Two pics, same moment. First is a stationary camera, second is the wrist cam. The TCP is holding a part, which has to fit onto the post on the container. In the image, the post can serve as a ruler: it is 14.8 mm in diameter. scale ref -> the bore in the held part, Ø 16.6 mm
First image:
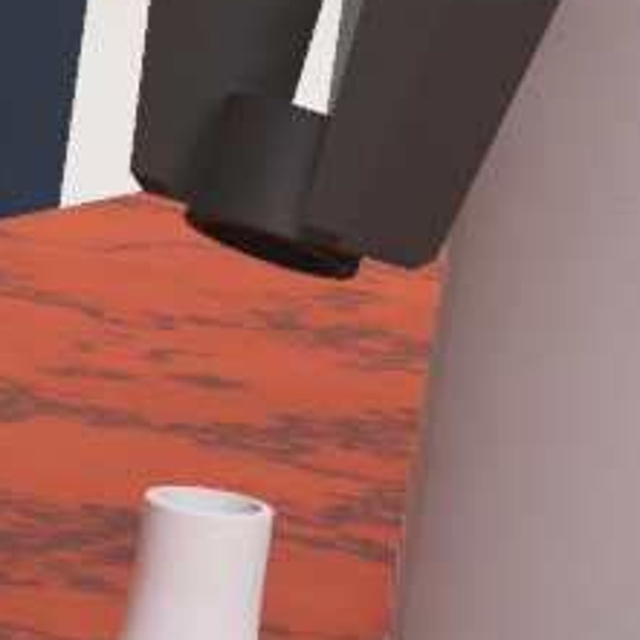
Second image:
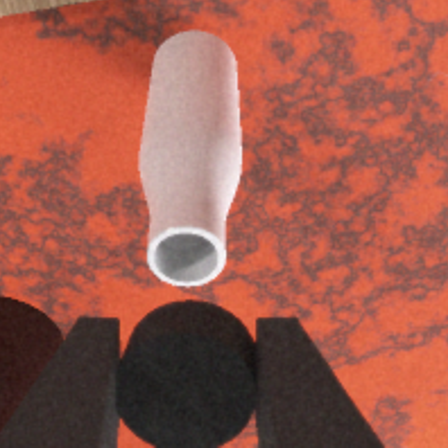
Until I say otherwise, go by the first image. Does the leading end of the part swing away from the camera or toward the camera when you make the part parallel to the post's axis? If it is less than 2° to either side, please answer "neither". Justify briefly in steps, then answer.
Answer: If it were straight, the part would be seen about 82° from end-on
It's seen about 99° from end-on
Its back end leans 99 - 82 = 17° away from the camera, so its leading end points toward the camera
Final answer: Away

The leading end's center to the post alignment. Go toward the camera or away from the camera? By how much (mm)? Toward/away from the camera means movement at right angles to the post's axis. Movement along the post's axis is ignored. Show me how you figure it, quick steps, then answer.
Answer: The first image: leading end at (268, 248), post at (209, 501)
The second image: leading end at (191, 356), post at (186, 258)
Let g be the gap along the axis, d the offset away from the first image's camera, and s the offset to the right in the first image
s ≈ 2.6 mm
In the first image it looks 29.0 mm out along the axis: 0.98 g + 0.19 d = 29.0
In the second image it looks 16.3 mm out along the axis: 0.61 g - 0.58 d - 0.54 s = 16.3
Solving: g = 29.5 mm, d = 0.5 mm
Final answer: 0.5 mm toward

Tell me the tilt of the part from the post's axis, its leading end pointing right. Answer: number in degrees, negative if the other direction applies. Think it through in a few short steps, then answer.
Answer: Leading end at (268, 248)
10 mm back along its center line: (297, 165)
If it were straight, that would be at (281, 160)
The difference has a component of 16.8 px right
At about 8.94 px/mm, that's 16.8 / 8.94 = 1.9 mm
Its back end leans asin(1.9 / 10) = 11° that way, so its leading end points left
Final answer: -11
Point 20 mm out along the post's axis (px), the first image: (234, 328)
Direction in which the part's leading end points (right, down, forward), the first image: [-0.32, 0.94, -0.11]
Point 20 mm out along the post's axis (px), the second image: (182, 327)
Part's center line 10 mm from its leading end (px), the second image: (186, 382)
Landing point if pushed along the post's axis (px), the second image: (194, 249)
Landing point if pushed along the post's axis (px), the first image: (232, 503)
